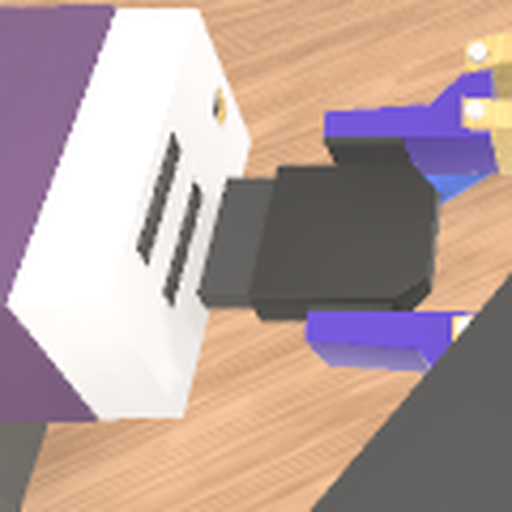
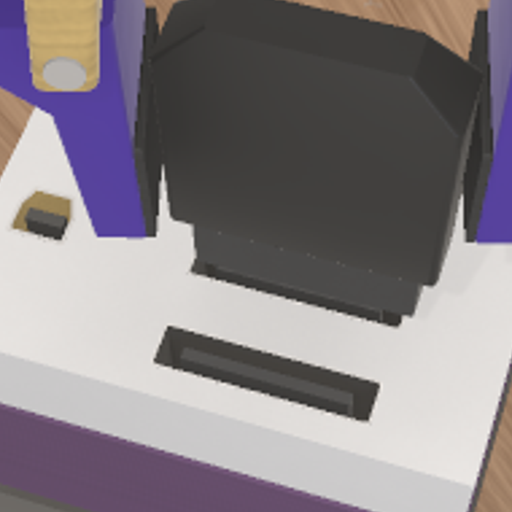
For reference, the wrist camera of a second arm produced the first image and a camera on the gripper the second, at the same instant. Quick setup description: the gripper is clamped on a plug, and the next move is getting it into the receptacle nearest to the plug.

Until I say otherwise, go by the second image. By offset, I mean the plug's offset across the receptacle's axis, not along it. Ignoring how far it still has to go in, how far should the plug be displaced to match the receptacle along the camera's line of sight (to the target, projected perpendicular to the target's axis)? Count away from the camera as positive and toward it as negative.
+3.6 mm
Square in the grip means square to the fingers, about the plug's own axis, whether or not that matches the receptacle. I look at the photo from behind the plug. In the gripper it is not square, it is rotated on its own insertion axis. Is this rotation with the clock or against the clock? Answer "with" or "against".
with
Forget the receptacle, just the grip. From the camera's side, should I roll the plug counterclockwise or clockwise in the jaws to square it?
counterclockwise
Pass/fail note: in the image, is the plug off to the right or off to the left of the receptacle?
Off to the right
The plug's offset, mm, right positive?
1.4 mm
